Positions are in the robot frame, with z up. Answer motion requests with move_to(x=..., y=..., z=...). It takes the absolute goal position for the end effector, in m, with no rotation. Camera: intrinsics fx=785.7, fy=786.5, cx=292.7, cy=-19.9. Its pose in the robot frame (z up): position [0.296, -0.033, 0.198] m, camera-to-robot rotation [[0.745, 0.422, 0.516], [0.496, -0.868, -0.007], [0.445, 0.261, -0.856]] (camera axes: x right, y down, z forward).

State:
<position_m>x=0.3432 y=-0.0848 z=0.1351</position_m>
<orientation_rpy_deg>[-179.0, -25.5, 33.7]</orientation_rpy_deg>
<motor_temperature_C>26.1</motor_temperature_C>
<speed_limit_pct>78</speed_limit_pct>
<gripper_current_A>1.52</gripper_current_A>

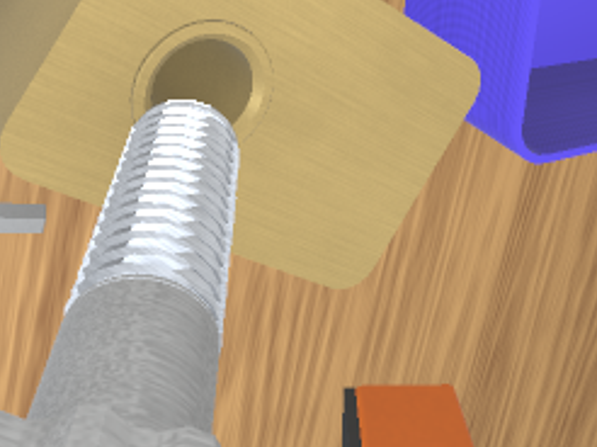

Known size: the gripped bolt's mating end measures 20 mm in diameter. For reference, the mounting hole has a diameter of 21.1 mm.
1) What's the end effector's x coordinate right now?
0.3432 m
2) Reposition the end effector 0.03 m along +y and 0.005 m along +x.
move_to(x=0.3482, y=-0.0548, z=0.1351)
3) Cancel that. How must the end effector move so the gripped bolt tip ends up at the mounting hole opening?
move_to(x=0.3483, y=-0.0770, z=0.1236)
